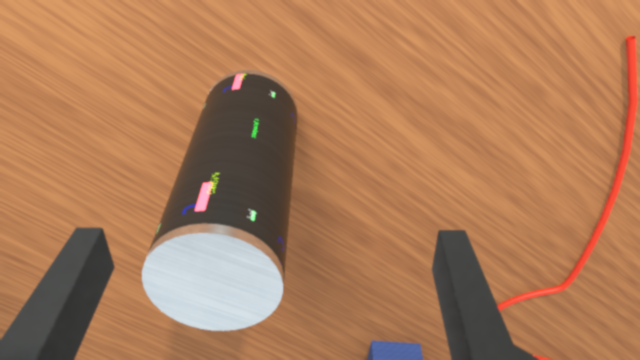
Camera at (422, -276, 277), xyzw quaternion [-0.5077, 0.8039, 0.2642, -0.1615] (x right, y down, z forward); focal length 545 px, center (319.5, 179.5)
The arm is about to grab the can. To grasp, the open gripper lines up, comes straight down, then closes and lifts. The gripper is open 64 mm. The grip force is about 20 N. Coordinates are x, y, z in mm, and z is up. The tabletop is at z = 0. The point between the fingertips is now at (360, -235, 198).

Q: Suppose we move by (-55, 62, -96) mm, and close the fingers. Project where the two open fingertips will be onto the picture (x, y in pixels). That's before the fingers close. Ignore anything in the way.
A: (148, 223) and (299, 224)

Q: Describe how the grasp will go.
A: It's held firmly, and lifts cleanly.
